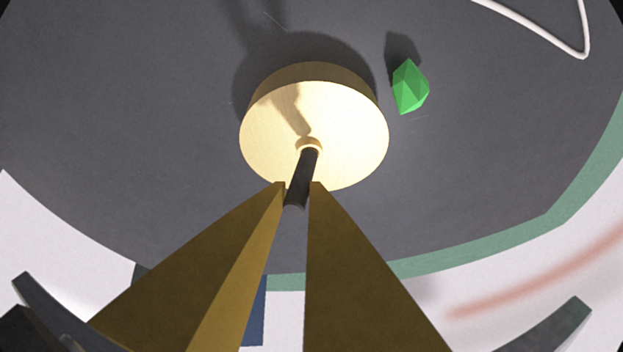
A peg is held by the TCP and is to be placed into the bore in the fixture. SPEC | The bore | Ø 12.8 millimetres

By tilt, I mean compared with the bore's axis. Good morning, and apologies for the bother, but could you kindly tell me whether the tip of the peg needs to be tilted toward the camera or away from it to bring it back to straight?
Toward
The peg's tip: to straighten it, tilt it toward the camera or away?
Toward, by 10°.
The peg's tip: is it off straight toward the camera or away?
Away, by 10°.
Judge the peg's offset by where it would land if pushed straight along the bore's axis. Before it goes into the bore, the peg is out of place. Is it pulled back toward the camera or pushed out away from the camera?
Pulled back
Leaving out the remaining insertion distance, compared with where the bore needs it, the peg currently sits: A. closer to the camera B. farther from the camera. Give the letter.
A
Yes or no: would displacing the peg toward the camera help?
No
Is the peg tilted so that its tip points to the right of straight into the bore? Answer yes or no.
yes
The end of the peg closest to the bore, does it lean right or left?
It leans right.
